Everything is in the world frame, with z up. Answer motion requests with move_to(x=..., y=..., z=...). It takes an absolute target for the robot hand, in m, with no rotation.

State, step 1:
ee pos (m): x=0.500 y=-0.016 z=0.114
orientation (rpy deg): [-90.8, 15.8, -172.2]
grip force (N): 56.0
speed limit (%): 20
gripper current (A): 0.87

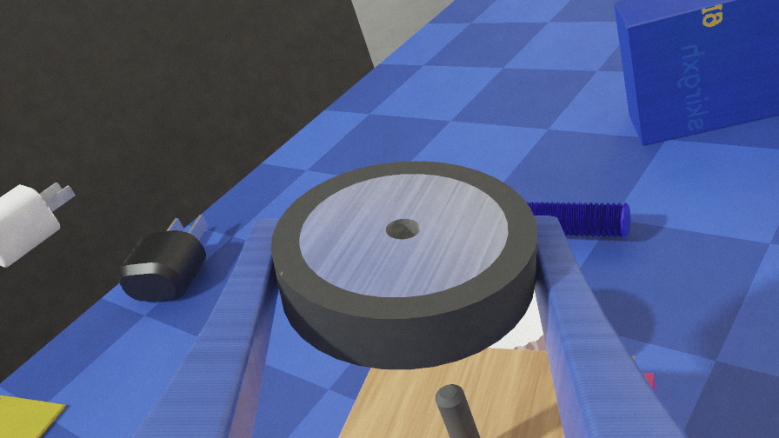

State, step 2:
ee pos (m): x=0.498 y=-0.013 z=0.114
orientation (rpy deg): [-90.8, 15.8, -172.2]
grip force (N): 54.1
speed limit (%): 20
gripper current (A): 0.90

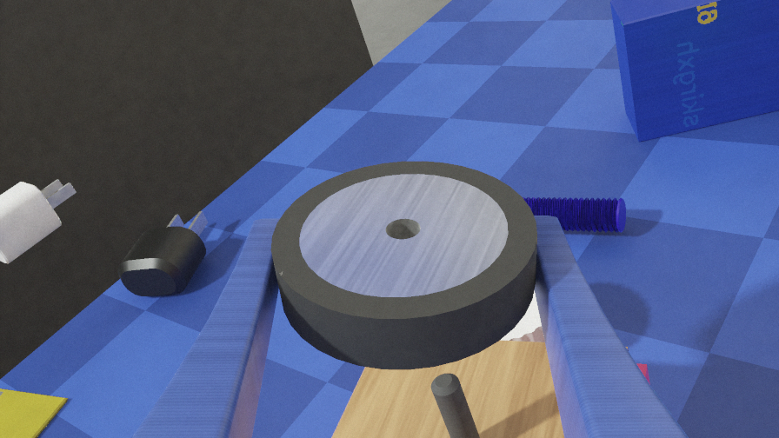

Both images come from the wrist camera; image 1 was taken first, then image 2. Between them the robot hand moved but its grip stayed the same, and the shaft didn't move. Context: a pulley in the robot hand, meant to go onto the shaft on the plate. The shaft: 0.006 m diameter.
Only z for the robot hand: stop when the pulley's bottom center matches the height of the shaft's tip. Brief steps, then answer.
Now at x=0.498 y=-0.013 z=0.114
Move by x=0.000 y=0.000 z=-0.026
x: 0.498 + 0.000 = 0.498
y: -0.013 + 0.000 = -0.013
z: 0.114 - 0.026 = 0.088
Answer: move_to(x=0.498, y=-0.013, z=0.088)
